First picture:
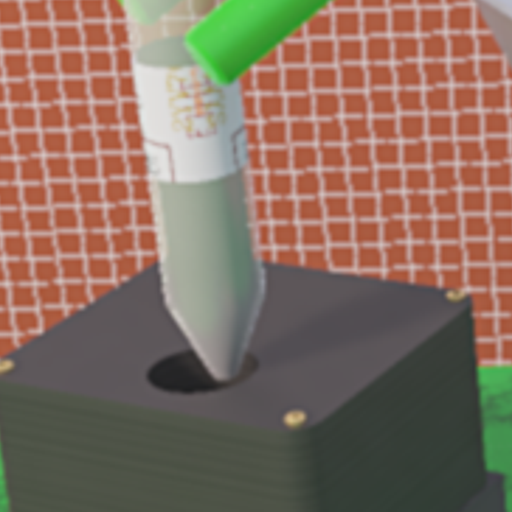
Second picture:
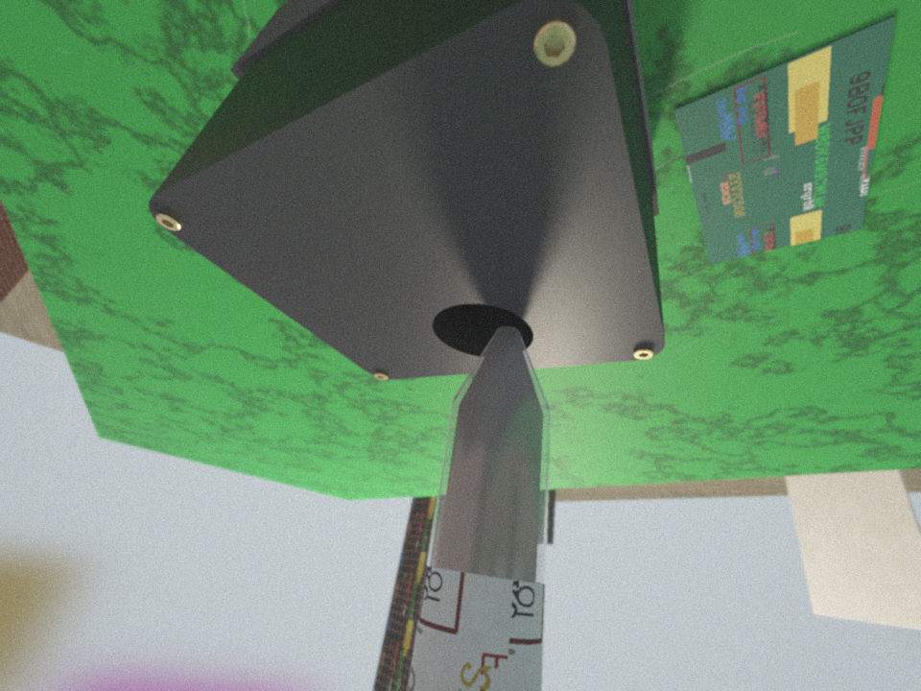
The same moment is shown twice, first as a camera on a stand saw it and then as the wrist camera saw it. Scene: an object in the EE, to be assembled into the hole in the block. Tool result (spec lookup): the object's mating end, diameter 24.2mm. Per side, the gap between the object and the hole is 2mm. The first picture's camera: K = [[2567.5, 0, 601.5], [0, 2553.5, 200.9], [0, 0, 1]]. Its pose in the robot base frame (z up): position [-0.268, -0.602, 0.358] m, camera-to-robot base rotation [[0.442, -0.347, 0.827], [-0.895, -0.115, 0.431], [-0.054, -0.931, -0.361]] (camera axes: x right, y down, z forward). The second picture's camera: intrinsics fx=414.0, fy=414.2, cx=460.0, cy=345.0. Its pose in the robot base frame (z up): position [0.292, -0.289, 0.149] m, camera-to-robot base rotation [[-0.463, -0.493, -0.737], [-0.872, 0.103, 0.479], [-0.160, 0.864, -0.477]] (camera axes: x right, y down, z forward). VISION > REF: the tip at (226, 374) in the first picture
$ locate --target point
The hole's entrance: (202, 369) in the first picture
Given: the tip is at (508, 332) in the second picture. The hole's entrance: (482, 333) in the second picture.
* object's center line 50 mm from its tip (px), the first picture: (202, 191)
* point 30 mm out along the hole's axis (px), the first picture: (189, 260)
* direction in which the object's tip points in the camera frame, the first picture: [0.06, 0.92, 0.39]
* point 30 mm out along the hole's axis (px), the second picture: (465, 438)
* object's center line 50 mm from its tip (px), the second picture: (488, 534)
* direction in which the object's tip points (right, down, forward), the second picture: [0.13, -0.88, 0.46]
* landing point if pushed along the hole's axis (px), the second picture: (508, 331)
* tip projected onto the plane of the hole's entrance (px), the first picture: (226, 374)
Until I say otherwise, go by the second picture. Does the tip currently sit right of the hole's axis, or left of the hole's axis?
right
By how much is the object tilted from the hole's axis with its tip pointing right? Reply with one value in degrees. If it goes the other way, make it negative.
-1
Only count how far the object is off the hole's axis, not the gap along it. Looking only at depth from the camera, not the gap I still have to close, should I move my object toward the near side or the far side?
Toward the far side.
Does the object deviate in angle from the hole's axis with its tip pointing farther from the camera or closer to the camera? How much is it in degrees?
closer, 1°
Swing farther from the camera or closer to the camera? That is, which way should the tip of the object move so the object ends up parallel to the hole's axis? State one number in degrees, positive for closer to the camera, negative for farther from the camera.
-1
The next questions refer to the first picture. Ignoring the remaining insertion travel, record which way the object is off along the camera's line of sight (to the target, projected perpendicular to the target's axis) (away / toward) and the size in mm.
Toward, 5 mm
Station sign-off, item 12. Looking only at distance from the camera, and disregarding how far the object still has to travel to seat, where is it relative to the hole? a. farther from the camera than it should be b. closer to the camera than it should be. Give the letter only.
b
